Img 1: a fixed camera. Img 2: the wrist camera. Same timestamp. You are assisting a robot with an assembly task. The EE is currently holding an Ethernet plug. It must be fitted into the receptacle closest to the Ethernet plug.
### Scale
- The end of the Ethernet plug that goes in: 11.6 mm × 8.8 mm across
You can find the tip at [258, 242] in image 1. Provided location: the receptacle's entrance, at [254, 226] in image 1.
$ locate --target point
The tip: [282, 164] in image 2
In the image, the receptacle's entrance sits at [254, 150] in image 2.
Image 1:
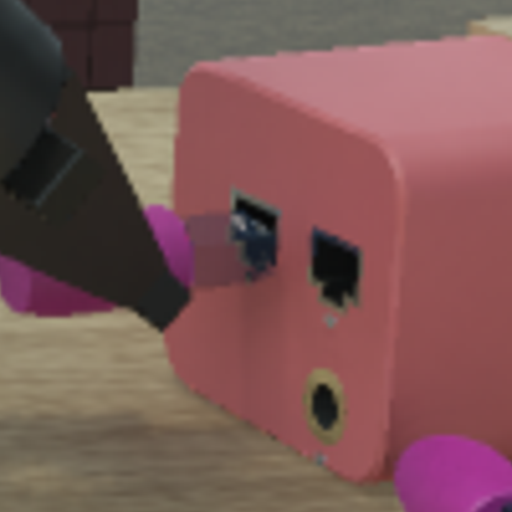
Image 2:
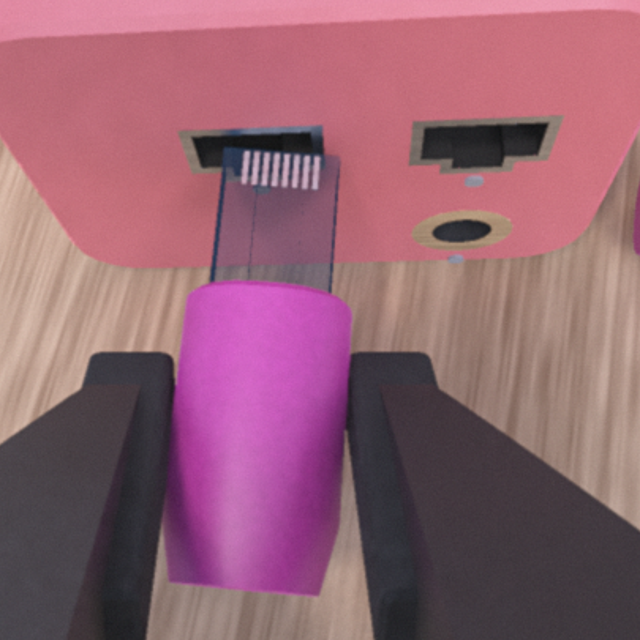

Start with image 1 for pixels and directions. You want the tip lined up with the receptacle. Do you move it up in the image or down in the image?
Up
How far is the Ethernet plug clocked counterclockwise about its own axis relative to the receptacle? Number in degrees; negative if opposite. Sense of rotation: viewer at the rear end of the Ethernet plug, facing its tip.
-5
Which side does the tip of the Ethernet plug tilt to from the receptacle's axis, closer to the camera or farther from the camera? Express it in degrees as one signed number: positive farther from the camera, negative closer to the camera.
-5
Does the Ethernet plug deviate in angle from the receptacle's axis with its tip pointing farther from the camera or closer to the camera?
Closer
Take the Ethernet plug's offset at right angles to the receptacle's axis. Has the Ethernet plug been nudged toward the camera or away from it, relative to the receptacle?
Toward it
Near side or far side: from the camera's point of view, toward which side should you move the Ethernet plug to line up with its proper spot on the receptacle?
Far side
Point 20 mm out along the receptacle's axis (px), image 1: [142, 239]
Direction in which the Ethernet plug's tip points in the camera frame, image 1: [0.94, -0.12, 0.31]
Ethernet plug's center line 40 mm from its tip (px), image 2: [245, 572]
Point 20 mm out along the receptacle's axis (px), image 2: [252, 338]
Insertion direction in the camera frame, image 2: [0.01, -0.92, 0.39]
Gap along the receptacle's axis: 0.7 mm
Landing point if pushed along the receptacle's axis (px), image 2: [282, 157]
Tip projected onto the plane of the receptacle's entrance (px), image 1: [262, 242]
